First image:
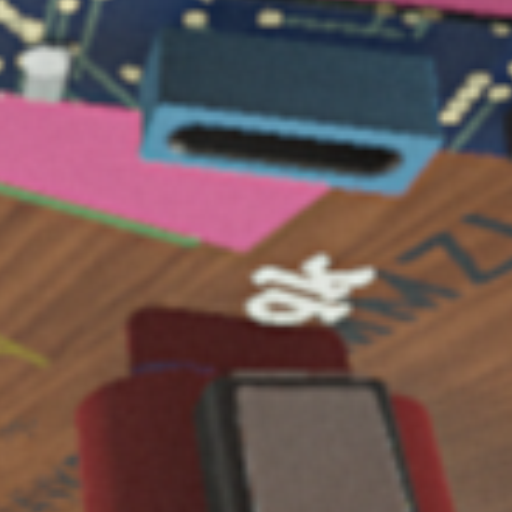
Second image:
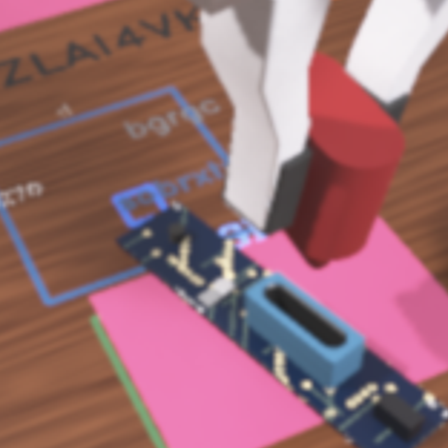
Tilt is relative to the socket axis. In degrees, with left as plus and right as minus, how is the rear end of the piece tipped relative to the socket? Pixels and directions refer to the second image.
-8°
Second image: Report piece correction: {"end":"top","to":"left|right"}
{"end":"top","to":"left"}
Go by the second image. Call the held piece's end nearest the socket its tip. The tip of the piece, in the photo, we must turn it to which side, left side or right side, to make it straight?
right
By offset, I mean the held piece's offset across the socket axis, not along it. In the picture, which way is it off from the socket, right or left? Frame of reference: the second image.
left
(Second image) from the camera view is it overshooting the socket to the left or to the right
to the left
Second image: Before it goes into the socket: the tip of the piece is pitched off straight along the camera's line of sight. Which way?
Away from the lens
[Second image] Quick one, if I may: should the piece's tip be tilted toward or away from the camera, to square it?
Toward
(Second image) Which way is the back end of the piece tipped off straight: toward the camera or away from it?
The back end is tipped toward the camera.
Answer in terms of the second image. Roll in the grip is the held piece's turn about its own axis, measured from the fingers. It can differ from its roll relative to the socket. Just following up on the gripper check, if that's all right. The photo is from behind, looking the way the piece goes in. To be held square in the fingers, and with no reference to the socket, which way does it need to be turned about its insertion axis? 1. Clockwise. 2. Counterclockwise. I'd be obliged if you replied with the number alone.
2
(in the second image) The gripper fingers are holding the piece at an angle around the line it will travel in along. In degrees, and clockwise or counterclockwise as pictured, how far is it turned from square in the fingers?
13 degrees, clockwise
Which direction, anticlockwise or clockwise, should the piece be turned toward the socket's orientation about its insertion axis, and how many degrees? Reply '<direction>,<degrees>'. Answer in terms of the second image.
anticlockwise,13
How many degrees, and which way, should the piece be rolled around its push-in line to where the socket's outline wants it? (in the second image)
13° counterclockwise.
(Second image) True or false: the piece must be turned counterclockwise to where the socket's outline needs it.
True
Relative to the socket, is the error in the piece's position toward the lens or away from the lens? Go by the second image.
Away from the lens
